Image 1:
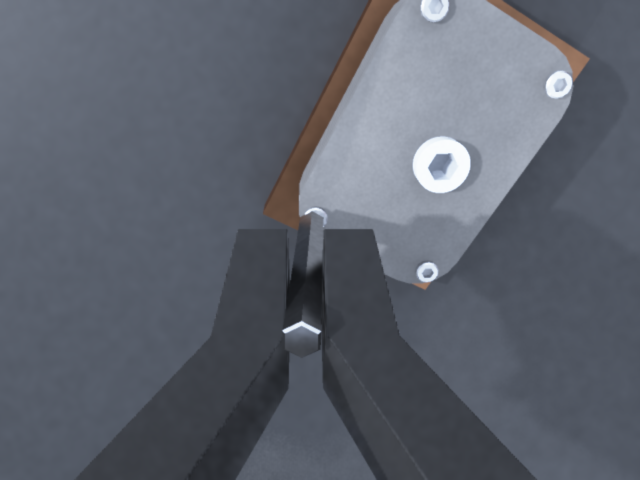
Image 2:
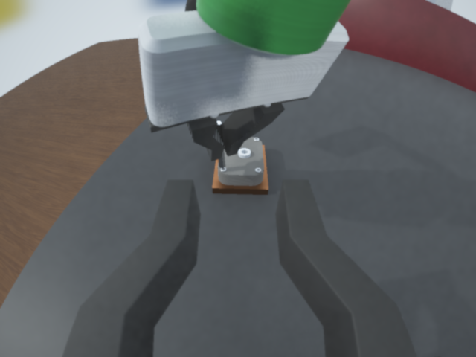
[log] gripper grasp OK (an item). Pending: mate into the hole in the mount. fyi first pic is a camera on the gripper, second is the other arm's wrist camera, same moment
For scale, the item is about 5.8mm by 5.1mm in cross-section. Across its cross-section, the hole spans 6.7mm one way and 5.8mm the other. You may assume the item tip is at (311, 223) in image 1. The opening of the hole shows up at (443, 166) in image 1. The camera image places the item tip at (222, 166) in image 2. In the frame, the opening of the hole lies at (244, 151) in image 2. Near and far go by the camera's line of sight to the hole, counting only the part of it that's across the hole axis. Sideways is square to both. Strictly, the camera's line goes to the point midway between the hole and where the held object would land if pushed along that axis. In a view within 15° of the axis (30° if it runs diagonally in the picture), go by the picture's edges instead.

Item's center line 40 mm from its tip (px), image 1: (302, 328)
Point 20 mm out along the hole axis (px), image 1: (475, 199)
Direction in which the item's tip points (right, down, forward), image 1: [0.02, -0.40, 0.92]
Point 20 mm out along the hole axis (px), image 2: (245, 133)
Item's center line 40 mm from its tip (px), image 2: (218, 126)
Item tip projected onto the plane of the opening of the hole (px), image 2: (222, 167)
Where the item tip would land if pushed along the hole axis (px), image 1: (311, 220)

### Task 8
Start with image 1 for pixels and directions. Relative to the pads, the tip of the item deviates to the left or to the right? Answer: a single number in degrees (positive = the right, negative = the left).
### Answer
+3

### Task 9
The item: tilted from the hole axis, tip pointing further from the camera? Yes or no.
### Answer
Yes

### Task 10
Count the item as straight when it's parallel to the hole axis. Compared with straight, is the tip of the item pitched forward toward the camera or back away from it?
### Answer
The tip is pitched back away from the camera.

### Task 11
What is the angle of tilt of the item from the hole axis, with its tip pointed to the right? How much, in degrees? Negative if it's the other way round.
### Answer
+2

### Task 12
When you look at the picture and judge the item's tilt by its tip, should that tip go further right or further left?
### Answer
The tip should go further left.

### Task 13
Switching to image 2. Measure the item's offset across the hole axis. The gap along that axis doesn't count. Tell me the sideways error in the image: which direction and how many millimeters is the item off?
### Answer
Left, 20 mm

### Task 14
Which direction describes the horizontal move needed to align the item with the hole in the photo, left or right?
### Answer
Right
